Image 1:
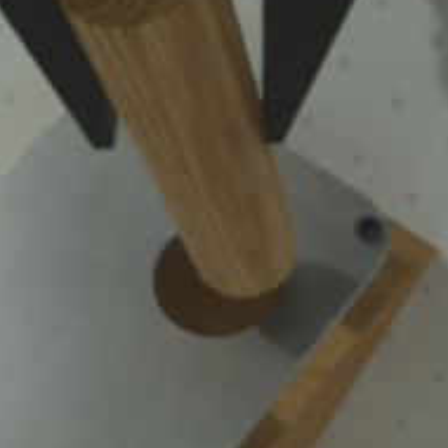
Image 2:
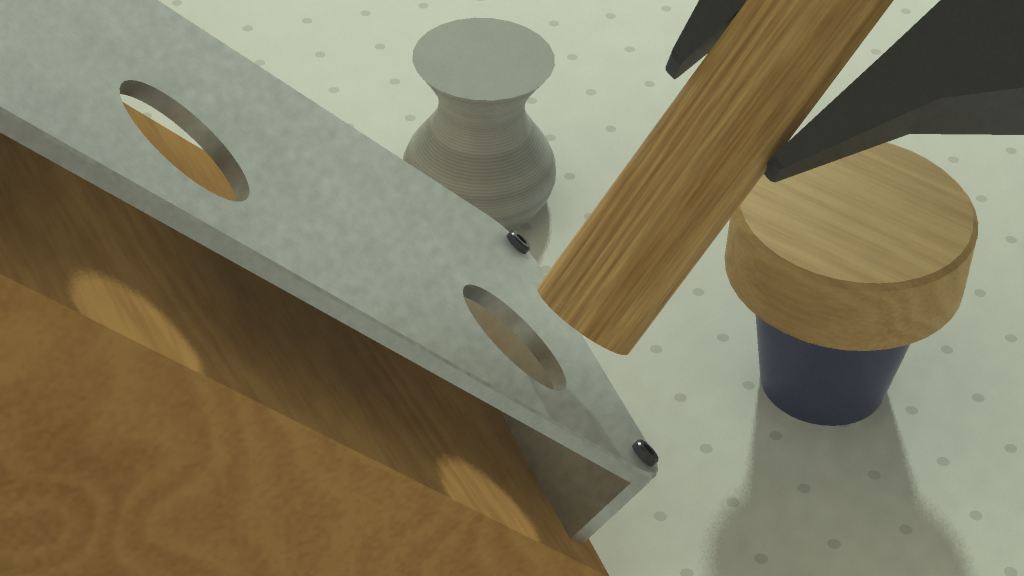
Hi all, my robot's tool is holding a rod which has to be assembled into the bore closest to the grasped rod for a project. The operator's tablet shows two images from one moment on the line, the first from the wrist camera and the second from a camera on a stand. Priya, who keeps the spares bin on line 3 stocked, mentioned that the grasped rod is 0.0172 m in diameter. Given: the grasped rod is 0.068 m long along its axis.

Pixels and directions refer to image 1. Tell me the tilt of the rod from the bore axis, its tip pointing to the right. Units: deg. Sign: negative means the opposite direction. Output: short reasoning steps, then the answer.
Tip at [246, 248]
50 mm back along its center line: [174, 63]
If it were straight, that would be at [243, 57]
The difference has a component of 69.9 px to the left
At about 8.54 px/mm, that's 69.9 / 8.54 = 8.2 mm
Its tail end leans asin(8.2 / 50) = 9° that way, so its tip points to the right
So: 9
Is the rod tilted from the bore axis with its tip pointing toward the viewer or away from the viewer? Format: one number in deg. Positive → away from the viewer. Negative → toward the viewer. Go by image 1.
0
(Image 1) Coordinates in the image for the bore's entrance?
[216, 278]
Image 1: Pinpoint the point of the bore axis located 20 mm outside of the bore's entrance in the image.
[211, 223]
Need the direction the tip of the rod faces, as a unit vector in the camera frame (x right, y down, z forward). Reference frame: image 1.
[0.24, 0.32, 0.92]
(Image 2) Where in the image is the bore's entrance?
[515, 337]
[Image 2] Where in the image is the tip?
[583, 319]
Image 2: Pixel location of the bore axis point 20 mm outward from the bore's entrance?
[607, 247]
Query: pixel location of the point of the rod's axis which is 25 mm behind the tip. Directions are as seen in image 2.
[681, 188]
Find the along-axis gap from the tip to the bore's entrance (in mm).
9.6
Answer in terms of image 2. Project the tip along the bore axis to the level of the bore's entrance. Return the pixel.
[539, 362]
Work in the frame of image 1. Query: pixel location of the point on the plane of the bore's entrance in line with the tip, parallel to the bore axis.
[246, 273]
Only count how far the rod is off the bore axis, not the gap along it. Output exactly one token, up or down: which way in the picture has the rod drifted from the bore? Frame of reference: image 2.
down
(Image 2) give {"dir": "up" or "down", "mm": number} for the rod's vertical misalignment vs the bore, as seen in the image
{"dir": "down", "mm": 5.3}
